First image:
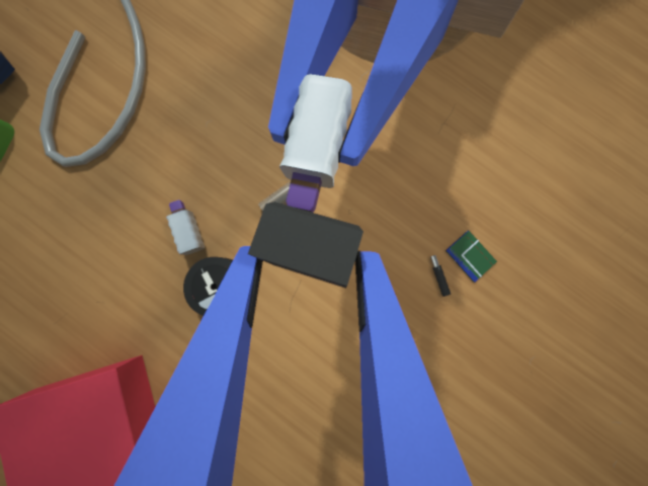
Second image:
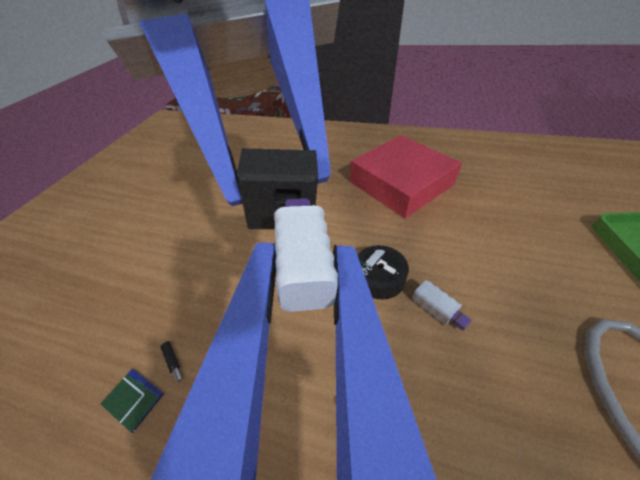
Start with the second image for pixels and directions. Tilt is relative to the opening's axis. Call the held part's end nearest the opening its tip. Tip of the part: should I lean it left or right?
Right.
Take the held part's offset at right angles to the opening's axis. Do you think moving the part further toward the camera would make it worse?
No
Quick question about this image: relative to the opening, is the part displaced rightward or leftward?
It's displaced rightward.
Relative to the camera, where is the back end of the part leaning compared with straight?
Toward the camera
